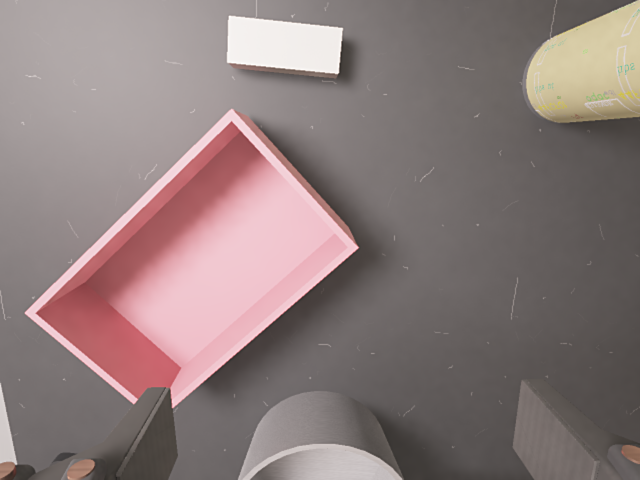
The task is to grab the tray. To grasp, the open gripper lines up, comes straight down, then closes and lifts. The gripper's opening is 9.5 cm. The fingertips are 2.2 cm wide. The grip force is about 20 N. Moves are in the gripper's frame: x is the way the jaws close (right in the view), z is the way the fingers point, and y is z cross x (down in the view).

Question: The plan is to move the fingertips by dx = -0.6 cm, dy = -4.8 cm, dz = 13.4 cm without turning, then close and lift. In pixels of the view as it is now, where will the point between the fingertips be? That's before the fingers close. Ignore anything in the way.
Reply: (316, 189)

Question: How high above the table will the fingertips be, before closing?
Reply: 3.4 cm

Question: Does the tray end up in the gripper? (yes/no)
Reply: yes

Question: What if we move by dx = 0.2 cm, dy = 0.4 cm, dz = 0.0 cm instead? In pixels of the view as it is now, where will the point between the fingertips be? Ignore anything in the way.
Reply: (354, 430)

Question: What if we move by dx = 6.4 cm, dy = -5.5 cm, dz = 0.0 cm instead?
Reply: (607, 219)

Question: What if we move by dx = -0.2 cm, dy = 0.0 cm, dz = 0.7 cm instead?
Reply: (337, 401)

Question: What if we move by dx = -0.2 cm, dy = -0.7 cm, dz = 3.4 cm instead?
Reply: (333, 336)

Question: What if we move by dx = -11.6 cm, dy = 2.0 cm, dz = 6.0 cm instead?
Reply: (64, 370)
